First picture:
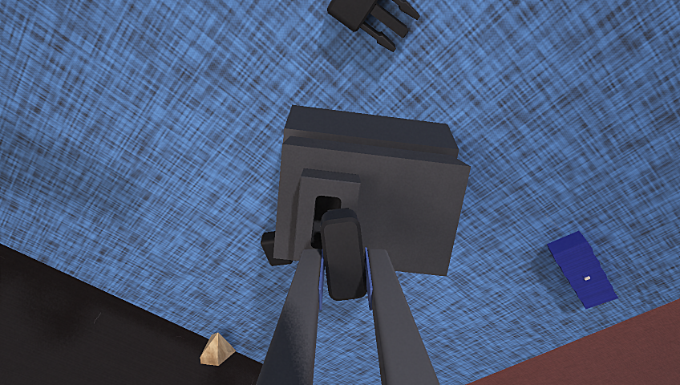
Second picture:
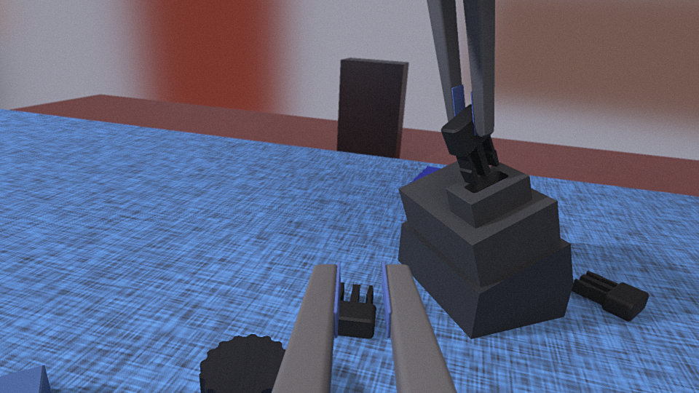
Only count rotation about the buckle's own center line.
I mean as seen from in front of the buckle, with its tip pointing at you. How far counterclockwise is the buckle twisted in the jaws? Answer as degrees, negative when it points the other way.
-7
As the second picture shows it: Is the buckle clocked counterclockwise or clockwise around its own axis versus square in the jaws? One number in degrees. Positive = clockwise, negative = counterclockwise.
-7
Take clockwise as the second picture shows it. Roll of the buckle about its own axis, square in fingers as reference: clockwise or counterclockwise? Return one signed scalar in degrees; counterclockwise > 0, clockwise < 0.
7
